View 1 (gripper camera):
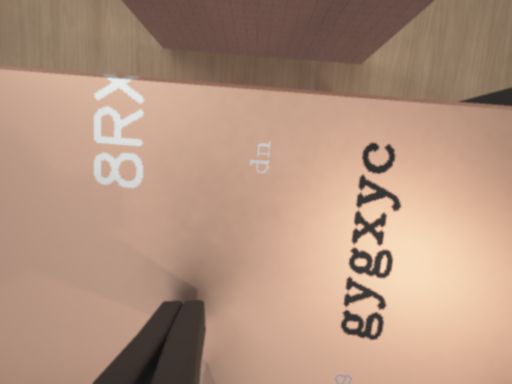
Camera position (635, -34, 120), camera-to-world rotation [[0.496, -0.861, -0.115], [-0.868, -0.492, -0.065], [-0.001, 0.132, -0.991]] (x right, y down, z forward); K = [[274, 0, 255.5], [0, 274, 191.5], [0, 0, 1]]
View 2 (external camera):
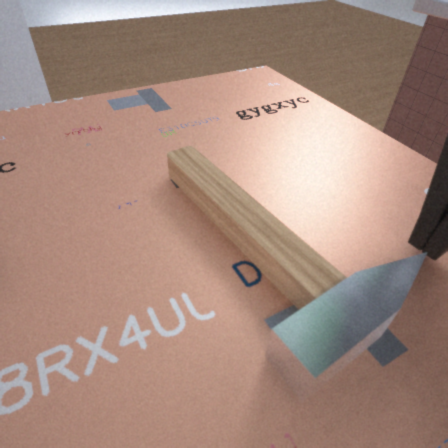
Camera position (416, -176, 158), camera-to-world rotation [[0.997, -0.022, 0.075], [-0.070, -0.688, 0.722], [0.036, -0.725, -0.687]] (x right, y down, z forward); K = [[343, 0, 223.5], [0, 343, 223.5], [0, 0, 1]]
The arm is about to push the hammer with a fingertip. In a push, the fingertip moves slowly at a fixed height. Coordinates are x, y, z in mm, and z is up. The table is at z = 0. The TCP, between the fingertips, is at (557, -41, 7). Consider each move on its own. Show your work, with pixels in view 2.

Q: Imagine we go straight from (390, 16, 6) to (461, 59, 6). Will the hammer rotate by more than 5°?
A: Center of mass: (334, 307)
Path: (160, 193) to (251, 158)
Looking along the push, its line passes 135 mm left of the center of mass.
Pushing on the left turns it clockwise.
Answer: Yes.

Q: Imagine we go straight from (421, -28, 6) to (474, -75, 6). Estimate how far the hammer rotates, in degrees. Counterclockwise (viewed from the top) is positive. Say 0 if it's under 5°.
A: Center of mass: (334, 307)
Path: (206, 236) to (309, 298)
Looking along the push, its line passes 1 mm left of the center of mass.
The fingertip meets that side 74° from head-on, so it slides along it, and the force ends up left of the center of mass.
That turns it clockwise.
Answer: -21

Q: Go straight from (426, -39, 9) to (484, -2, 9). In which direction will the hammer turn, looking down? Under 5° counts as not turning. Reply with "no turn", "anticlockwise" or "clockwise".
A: Center of mass: (334, 307)
Path: (215, 246) to (298, 204)
Looking along the push, its line passes 70 mm left of the center of mass.
Pushing on the left turns it clockwise.
Answer: clockwise

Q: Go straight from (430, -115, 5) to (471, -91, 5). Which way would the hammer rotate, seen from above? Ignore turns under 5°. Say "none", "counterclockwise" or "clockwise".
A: Center of mass: (334, 307)
Path: (234, 380) to (311, 326)
Looking along the push, its line passes 1 mm left of the center of mass.
That leaves almost no lever to turn it.
Answer: none

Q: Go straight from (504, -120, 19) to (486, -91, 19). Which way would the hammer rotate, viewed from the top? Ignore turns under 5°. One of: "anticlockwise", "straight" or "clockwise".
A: Center of mass: (334, 307)
Path: (414, 368) to (348, 308)
The line of the push goes through the center of mass.
That leaves almost no lever to turn it.
Answer: straight

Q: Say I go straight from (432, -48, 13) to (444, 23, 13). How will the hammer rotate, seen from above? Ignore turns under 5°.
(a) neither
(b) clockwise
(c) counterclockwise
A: Center of mass: (334, 307)
Path: (228, 252) to (236, 178)
Looking along the push, its line passes 56 mm left of the center of mass.
Pushing on the left turns it clockwise.
Answer: b

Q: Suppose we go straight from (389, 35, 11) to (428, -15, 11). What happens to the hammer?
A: Center of mass: (334, 307)
Path: (160, 171) to (217, 217)
The line of the push goes through the center of mass.
That leaves almost no lever to turn it.
Answer: It slides along with almost no turn.
